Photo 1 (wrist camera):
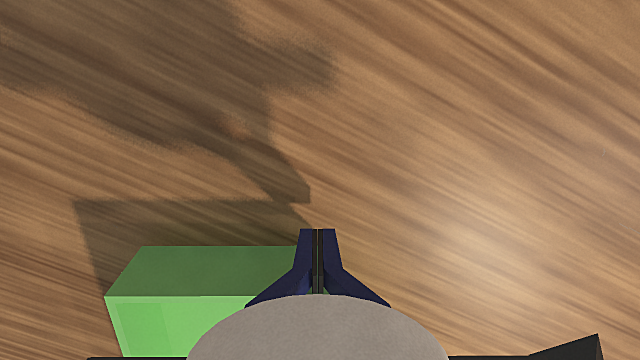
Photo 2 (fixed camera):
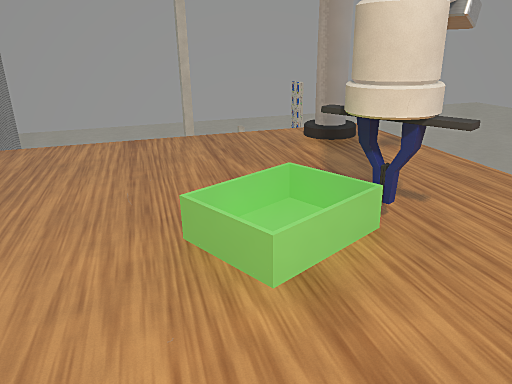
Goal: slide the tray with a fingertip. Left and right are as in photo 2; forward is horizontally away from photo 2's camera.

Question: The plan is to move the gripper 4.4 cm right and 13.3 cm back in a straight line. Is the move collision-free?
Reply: Yes
